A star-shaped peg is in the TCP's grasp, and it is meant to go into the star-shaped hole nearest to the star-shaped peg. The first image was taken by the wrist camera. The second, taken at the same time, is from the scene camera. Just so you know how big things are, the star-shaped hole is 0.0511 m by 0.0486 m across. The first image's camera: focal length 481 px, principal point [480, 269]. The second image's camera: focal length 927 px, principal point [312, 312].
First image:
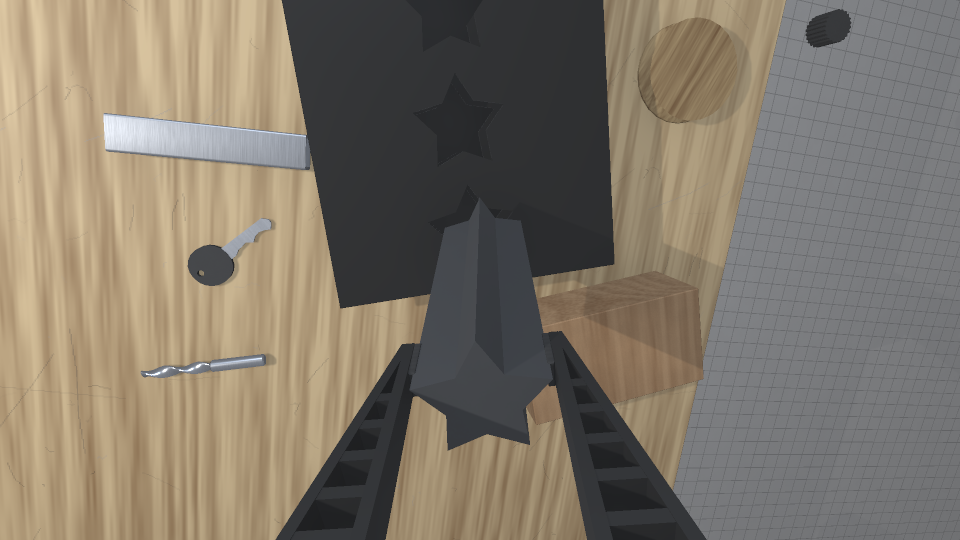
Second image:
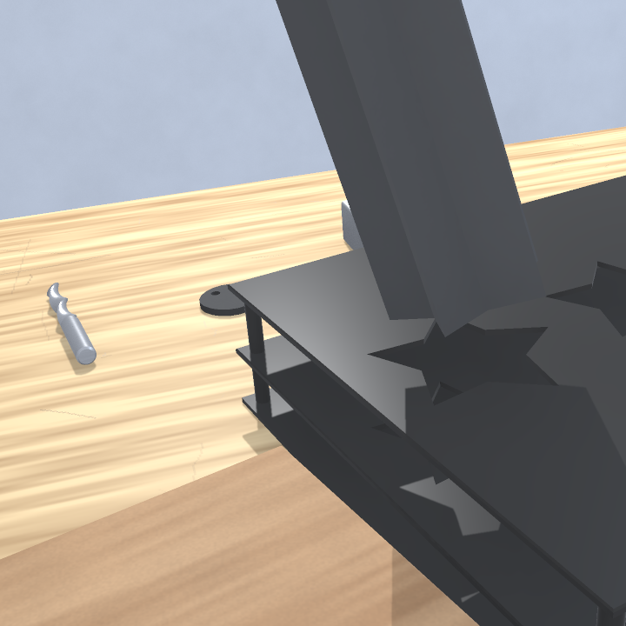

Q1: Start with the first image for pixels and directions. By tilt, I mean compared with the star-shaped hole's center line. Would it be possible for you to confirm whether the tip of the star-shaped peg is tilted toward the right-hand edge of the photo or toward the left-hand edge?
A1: It is tilted toward the right-hand edge.
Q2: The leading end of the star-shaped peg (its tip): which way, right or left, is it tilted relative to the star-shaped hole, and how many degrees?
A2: Right, 11°
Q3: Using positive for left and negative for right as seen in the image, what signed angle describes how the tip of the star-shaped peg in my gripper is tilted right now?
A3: -11°
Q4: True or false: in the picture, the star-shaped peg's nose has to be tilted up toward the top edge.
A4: False
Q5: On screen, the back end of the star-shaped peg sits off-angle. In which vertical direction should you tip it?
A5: Up
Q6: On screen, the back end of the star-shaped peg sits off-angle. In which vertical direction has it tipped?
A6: Down
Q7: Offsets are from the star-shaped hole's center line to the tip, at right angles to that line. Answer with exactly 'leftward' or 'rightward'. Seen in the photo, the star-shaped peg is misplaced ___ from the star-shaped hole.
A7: rightward
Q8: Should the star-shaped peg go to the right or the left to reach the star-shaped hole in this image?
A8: The left
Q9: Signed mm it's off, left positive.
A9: -2.8 mm
